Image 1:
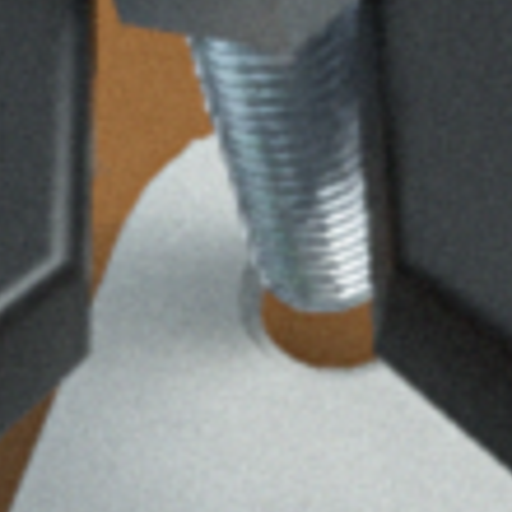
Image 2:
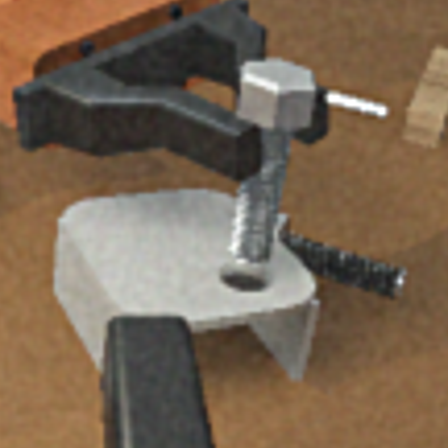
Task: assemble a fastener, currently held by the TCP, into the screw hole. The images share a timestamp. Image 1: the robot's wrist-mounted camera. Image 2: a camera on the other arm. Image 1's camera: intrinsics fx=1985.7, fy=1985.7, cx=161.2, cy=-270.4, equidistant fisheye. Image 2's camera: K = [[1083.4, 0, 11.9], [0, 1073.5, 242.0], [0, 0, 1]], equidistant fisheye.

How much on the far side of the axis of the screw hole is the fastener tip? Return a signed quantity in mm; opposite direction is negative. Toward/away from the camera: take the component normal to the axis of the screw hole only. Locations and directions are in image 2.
0.0
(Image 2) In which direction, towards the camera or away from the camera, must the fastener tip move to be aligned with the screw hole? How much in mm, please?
0.0 mm
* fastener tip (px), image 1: [327, 250]
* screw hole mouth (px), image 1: [336, 290]
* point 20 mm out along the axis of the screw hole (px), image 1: [308, 166]
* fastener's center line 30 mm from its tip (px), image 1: [278, 36]
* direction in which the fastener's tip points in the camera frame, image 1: [0.18, 0.69, 0.71]
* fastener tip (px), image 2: [249, 255]
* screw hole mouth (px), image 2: [245, 276]
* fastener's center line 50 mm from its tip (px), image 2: [277, 89]
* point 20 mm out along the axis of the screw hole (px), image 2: [256, 214]
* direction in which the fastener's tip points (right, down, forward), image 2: [-0.04, 0.86, 0.51]
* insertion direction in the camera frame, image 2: [-0.04, 0.86, 0.51]
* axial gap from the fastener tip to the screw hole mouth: 7.0 mm
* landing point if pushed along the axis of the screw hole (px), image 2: [245, 276]
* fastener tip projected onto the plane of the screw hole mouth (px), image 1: [336, 290]
